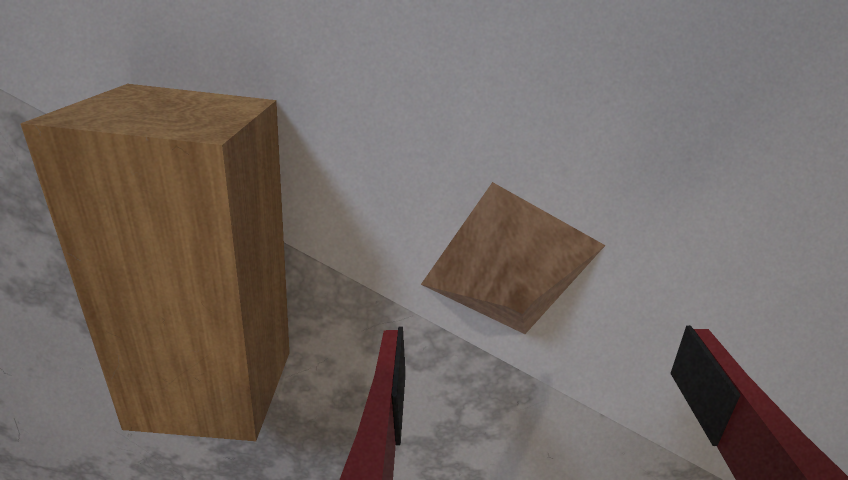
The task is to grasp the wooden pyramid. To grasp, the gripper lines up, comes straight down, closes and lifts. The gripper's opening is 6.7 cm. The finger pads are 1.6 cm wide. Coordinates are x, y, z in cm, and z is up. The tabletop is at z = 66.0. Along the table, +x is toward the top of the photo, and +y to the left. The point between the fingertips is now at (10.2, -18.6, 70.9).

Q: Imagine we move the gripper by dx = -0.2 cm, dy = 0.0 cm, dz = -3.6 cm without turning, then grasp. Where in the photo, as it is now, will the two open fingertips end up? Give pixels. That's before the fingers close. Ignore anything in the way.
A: (411, 276) and (624, 275)

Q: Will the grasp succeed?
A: No.
